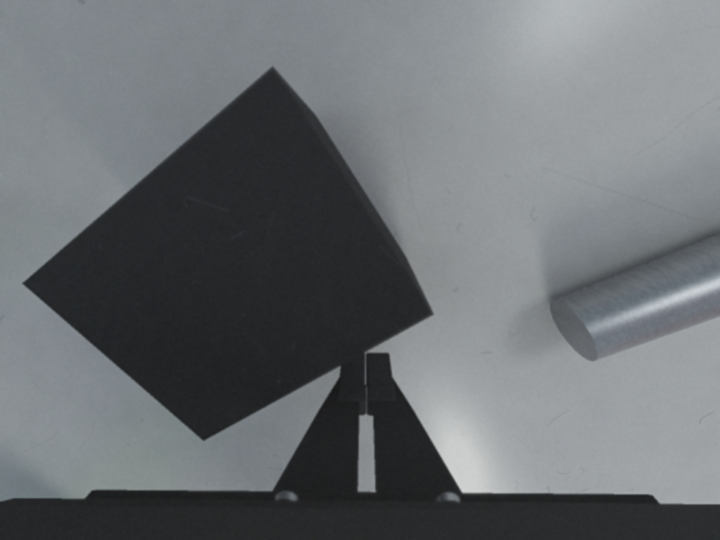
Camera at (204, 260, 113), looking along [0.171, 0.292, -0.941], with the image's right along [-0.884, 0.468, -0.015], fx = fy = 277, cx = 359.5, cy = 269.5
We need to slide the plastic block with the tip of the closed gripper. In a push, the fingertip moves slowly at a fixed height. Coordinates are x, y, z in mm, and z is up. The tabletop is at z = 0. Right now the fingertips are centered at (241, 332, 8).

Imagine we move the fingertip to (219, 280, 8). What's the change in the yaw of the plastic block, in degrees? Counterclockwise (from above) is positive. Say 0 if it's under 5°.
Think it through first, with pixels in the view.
The push goes from (365, 359) to (354, 237).
In the view, it goes mostly up.
The center of mass is at (263, 266). Projected to the push's height, it's at (278, 252).
The push's line passes right of the center of mass.
Pushing up, right of the center of mass, turns it counterclockwise.
Answer: 27

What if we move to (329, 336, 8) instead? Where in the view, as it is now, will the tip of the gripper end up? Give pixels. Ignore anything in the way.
(216, 429)

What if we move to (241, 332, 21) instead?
(365, 378)

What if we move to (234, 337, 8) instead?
(383, 361)

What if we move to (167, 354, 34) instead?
(584, 374)

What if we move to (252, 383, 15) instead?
(394, 453)
